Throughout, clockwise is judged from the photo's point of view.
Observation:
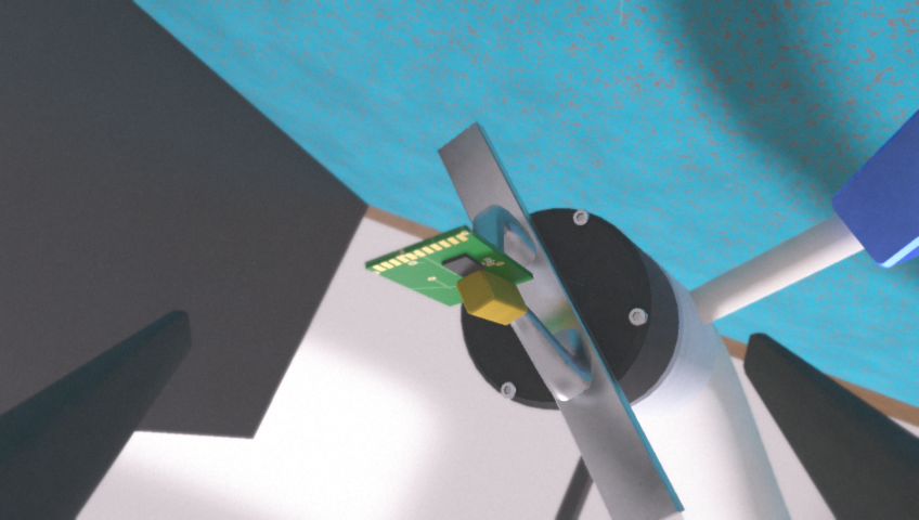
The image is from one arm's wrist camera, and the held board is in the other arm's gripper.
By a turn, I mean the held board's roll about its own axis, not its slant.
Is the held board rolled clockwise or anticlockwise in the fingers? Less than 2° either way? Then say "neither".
clockwise

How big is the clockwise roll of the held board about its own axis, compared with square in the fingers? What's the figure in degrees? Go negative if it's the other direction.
13
